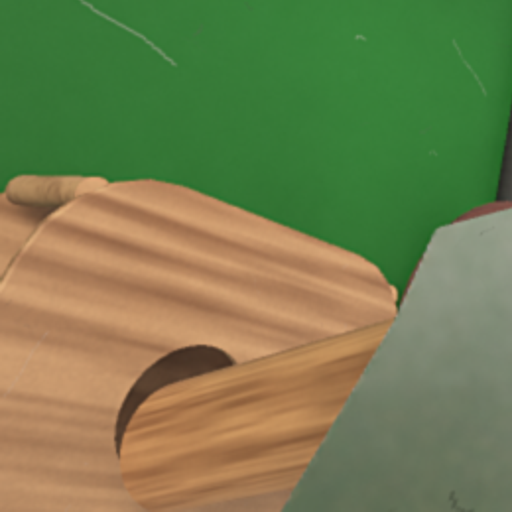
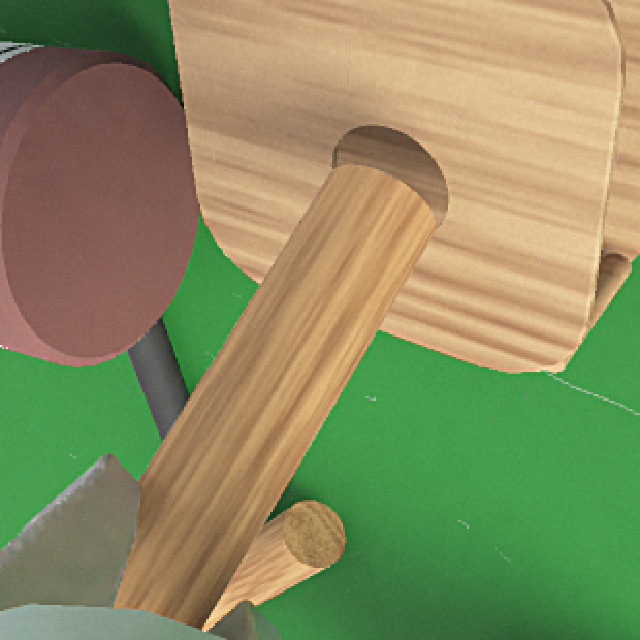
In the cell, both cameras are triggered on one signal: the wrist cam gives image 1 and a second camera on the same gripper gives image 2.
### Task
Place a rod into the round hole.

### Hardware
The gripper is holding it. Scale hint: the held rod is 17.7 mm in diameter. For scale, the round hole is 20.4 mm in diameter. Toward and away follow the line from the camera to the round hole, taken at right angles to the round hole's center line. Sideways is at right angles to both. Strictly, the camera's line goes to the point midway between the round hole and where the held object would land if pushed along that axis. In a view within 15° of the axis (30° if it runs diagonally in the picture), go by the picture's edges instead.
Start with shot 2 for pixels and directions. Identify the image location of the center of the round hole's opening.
(388, 183)
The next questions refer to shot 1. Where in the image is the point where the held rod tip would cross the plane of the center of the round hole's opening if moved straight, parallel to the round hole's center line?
(149, 433)
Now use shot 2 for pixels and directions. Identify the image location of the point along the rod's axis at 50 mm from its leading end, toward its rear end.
(208, 489)
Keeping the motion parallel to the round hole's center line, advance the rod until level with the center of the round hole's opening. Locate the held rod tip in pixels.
(412, 170)
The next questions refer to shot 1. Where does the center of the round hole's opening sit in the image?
(184, 412)
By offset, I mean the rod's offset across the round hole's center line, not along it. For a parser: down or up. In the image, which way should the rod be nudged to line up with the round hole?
up
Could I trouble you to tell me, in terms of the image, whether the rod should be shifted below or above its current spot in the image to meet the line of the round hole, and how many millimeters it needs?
Above, 4.1 mm
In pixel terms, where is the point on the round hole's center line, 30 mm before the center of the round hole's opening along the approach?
(296, 449)
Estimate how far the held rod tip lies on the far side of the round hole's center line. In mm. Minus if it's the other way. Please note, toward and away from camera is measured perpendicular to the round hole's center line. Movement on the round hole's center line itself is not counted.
-3.4
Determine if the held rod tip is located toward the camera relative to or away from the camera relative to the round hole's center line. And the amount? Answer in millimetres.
Toward, 3.4 mm
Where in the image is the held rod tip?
(180, 445)
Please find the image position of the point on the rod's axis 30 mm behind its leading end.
(324, 409)
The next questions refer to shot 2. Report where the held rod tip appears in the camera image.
(381, 204)
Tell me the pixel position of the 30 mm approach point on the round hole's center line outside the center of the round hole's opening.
(283, 298)
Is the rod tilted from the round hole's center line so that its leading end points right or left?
Left
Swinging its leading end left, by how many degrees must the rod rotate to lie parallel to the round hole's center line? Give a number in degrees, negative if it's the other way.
-10
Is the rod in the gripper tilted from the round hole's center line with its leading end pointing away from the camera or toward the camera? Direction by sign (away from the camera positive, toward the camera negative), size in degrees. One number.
-15
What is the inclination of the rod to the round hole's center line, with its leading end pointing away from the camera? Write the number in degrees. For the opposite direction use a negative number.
-15
